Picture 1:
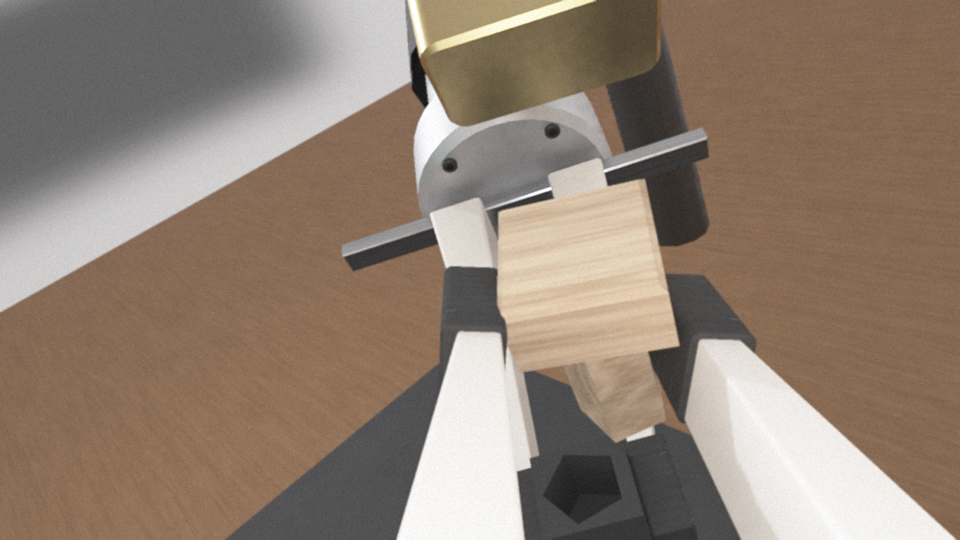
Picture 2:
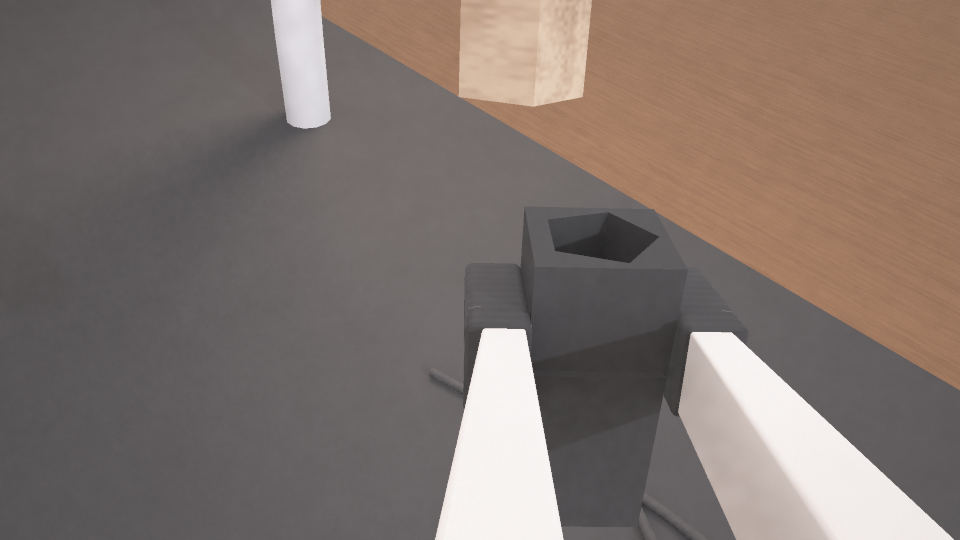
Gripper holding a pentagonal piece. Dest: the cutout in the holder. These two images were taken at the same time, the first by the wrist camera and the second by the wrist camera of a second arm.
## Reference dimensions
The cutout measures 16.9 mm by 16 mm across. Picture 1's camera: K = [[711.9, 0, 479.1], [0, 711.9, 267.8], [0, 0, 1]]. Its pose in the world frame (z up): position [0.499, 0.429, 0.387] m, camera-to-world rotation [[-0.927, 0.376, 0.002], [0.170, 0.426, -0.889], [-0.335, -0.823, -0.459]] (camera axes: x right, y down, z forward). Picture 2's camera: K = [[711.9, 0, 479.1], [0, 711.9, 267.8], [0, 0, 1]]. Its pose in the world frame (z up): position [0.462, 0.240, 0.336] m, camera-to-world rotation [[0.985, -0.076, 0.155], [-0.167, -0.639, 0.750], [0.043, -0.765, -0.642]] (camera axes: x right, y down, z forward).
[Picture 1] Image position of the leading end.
[625, 402]
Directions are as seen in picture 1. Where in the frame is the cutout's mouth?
[583, 485]
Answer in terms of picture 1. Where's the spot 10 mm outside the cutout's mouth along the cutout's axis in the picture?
[571, 458]
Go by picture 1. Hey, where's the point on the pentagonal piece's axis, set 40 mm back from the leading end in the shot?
[579, 262]
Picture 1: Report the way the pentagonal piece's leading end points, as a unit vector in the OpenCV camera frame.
[0.31, 0.66, 0.68]
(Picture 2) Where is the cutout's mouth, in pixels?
[599, 235]
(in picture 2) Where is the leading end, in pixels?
[516, 93]
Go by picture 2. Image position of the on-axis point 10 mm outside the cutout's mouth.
[607, 171]
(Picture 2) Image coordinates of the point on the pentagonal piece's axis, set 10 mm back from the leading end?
[521, 12]
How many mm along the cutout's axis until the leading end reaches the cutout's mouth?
21.1 mm
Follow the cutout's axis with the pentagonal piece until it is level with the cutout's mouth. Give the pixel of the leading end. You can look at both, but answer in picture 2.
[508, 237]
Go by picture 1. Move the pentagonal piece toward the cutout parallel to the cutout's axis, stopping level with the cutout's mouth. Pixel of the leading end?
[644, 463]
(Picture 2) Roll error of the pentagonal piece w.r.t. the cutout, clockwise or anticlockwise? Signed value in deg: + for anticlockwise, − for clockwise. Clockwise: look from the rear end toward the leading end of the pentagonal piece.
-8.3
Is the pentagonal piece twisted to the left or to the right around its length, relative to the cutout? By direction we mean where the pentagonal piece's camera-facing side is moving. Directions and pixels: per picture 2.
Left
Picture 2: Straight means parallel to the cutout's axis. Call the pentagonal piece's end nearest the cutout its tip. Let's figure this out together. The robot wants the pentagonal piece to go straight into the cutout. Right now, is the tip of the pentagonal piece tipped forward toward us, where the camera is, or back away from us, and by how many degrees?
Forward toward us, 4.7 degrees.
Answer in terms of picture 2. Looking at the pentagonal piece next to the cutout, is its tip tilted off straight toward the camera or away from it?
Its tip is tilted off toward the camera.
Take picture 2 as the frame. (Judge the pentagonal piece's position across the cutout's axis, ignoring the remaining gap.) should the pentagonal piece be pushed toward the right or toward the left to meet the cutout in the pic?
toward the right
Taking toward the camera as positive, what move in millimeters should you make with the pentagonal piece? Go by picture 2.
-3.2 mm
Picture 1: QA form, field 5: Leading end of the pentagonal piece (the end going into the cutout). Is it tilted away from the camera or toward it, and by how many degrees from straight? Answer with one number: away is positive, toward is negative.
4.7°
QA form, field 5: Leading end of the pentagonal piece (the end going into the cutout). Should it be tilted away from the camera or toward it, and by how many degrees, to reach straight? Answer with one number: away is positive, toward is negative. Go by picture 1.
-4.7°
